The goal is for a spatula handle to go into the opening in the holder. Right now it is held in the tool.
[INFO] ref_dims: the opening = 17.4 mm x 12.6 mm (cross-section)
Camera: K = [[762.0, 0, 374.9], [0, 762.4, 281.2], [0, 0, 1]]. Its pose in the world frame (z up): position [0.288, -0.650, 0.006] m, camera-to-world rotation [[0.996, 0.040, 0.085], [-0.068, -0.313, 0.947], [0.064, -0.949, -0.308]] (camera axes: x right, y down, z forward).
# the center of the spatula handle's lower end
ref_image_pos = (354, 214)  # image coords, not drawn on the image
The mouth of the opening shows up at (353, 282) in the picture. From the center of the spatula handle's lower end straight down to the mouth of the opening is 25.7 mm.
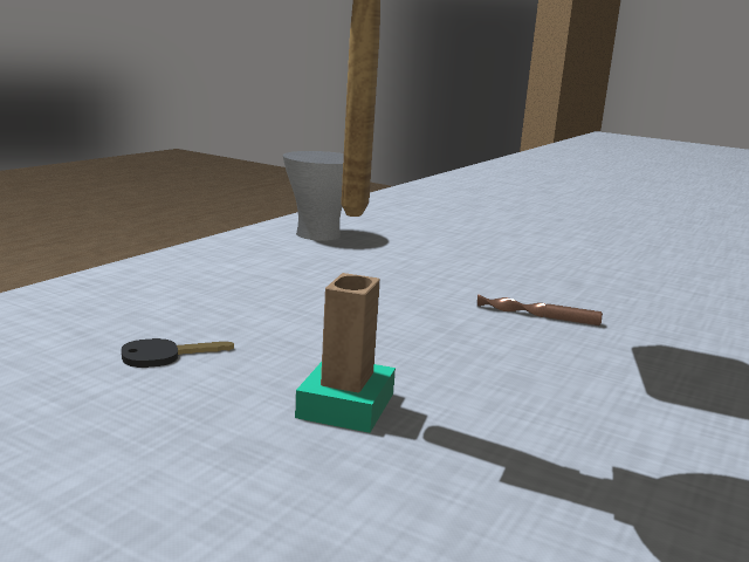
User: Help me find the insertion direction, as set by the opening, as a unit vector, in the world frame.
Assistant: [0.00, 0.00, -1.00]
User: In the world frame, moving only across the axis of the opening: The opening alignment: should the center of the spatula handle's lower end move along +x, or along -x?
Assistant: +x
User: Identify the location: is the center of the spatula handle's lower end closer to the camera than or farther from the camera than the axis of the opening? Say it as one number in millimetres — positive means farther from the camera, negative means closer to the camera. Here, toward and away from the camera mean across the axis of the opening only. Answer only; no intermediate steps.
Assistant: +0.3
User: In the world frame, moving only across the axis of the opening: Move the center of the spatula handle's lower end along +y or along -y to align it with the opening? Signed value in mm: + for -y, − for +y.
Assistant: +0.3
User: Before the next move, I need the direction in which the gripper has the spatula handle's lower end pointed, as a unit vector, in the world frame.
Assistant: [0.00, 0.00, -1.00]
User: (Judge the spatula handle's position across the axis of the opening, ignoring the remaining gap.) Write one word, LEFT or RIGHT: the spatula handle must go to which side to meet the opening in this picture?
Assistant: RIGHT
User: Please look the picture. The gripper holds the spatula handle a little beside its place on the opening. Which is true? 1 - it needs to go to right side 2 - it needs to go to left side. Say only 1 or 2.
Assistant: 1
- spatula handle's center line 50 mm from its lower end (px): (362, 69)
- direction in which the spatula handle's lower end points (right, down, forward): [-0.06, 0.95, 0.31]
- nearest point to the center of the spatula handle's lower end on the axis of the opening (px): (357, 214)
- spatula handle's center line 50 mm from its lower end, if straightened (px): (362, 69)
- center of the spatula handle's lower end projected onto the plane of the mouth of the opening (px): (350, 282)
